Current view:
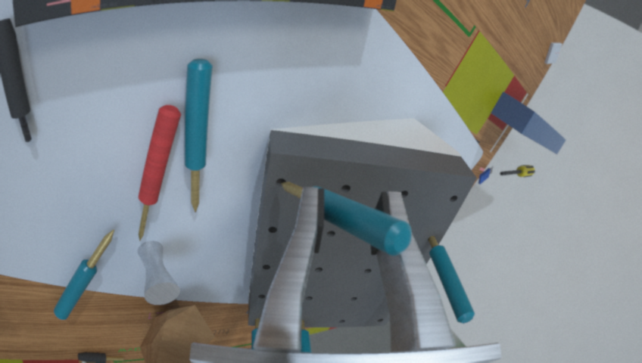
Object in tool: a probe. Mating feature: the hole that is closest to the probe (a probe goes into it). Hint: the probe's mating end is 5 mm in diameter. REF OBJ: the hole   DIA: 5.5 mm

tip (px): [281, 183]
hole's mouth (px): [281, 182]
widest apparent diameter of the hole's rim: 10 px
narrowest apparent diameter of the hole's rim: 8 px
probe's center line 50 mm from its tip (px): [334, 208]
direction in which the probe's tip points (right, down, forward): [-0.51, -0.19, 0.84]
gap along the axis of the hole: 5.3 mm
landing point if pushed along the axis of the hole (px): [281, 177]
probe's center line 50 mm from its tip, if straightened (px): [286, 258]
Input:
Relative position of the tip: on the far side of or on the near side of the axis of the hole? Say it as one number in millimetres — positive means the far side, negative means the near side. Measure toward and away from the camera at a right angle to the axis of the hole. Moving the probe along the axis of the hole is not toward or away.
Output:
-3.2
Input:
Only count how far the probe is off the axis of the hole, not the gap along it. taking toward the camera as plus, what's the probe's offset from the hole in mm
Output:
+3.2 mm
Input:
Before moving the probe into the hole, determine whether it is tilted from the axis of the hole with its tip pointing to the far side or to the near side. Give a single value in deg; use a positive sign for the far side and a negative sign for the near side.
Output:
24
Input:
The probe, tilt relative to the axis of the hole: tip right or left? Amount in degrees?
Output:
left, 24°
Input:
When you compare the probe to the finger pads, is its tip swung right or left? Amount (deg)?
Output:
left, 28°
